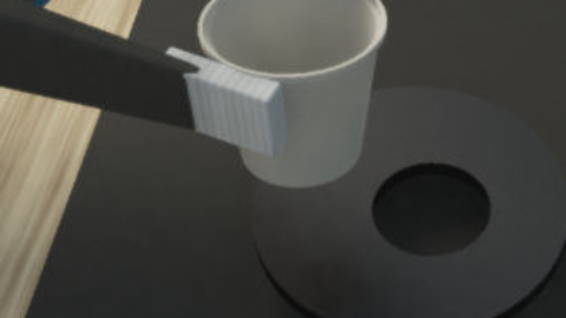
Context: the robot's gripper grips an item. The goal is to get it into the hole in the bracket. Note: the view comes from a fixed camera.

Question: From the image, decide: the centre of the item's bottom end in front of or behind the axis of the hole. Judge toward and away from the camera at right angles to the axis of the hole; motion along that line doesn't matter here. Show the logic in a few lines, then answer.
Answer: Bottom at [301, 148], hole at [431, 208]
Gap along the axis ≈ 31.6 mm
Pushed straight in, it lands at [310, 222]
Its miss has a component of 5.6 px toward the viewer
Scale that way ≈ 2.82 px/mm
Offset = 5.6 / 2.82 = 2.0 mm
Final answer: in front
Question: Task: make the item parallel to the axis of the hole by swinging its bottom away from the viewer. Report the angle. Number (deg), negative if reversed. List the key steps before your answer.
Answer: Bottom at [301, 148]
30 mm back along its center line: [295, 55]
If it were straight, that would be at [292, 68]
The difference has a component of 14.5 px away from the viewer
At about 2.88 px/mm, that's 14.5 / 2.88 = 5.0 mm
Its rear end leans asin(5.0 / 30) = 10° that way, so its bottom points toward the viewer
Final answer: +10
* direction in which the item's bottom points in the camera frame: [-0.01, 0.80, 0.60]
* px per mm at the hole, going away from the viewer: 2.8
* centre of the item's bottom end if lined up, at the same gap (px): [429, 133]
